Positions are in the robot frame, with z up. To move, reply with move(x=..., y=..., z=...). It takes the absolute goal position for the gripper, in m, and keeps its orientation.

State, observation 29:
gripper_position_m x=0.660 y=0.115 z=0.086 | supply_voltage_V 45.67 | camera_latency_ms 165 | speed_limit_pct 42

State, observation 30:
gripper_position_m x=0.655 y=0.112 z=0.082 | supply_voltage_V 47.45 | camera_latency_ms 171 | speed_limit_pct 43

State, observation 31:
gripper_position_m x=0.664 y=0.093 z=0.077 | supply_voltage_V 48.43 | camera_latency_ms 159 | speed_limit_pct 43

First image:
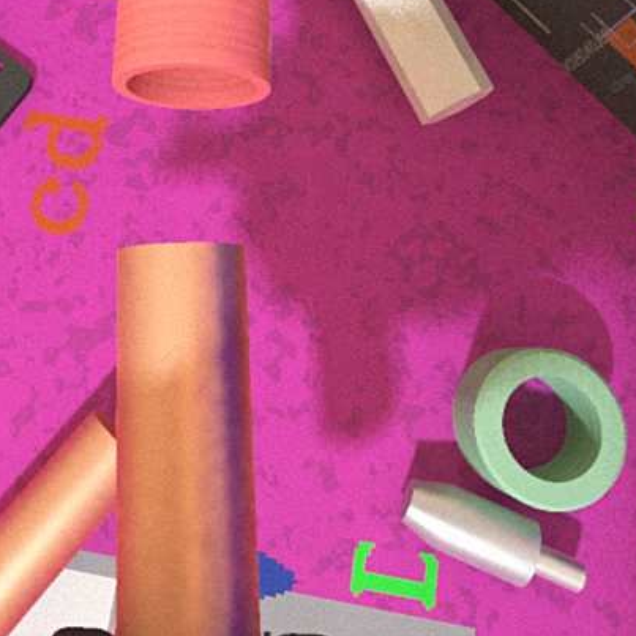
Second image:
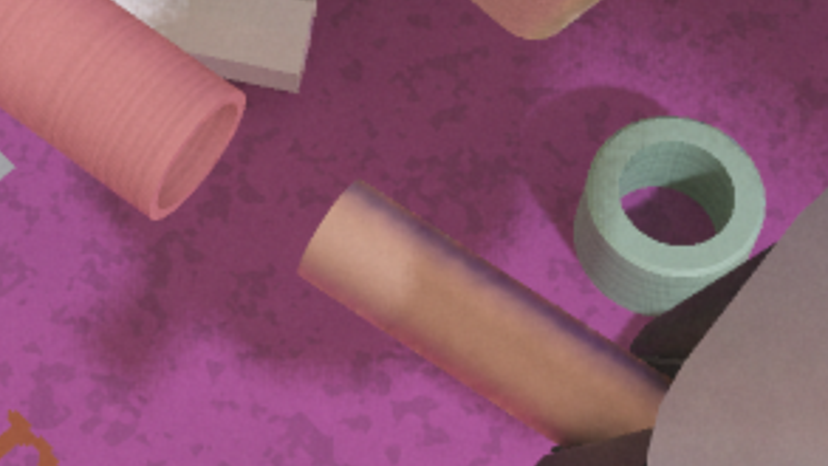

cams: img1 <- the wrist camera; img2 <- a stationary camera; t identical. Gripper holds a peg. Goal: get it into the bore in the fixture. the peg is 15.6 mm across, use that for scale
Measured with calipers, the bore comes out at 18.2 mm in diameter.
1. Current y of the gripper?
0.093 m
